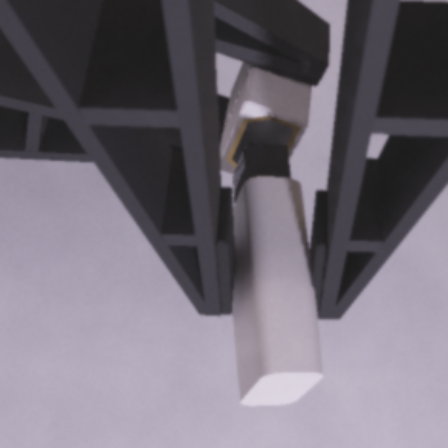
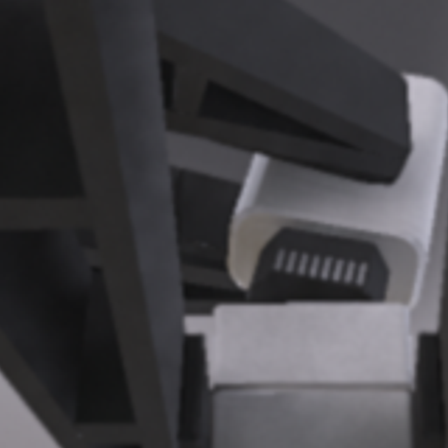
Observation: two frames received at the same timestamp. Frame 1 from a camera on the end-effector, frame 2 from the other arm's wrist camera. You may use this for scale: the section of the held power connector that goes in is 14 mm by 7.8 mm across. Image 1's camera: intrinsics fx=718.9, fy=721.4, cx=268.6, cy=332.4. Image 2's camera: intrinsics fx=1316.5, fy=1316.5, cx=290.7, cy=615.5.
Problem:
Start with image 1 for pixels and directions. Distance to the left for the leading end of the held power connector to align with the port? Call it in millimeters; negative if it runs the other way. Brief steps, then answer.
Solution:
Tip at x=257, y=164, port at x=260, y=148
Gap along the axis ≈ 4.1 mm
Pushed straight in, it lands at x=260, y=148
Its miss has a component of 0.2 px to the left
Scale that way ≈ 5.22 px/mm
Offset = 0.2 / 5.22 = 0.0 mm
Final answer: 0.0
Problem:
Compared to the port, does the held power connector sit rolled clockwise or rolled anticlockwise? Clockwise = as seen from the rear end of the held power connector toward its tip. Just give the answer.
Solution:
anticlockwise
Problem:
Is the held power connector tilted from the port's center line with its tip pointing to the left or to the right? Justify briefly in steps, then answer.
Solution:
Tip at x=257, y=164
30 mm back along its center line: x=272, y=312
If it were straight, that would be at x=238, y=293
The difference has a component of 37.3 px to the right
At about 5.84 px/mm, that's 37.3 / 5.84 = 6.4 mm
Its rear end leans asin(6.4 / 30) = 12° that way, so its tip points to the left
Final answer: left
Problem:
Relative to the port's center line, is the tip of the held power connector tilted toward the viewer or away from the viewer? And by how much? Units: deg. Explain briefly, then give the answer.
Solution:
If it were straight, the held power connector would be seen about 45° from end-on
It's seen about 58° from end-on
Its rear end leans 58 - 45 = 13° away from the viewer, so its tip points toward the viewer
Final answer: 13 degrees toward
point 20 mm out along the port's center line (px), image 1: x=248, y=228
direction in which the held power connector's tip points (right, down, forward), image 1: [-0.09, -0.94, 0.33]
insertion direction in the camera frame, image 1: [0.10, -0.84, 0.53]
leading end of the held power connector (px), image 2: x=313, y=312
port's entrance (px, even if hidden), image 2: x=311, y=344
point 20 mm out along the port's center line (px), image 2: x=311, y=197
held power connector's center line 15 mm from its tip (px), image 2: x=333, y=233
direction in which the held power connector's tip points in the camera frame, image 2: [-0.16, 0.73, -0.67]
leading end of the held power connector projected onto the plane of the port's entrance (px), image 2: x=313, y=344
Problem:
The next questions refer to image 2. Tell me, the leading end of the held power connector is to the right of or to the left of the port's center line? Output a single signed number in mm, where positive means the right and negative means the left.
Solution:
0.2
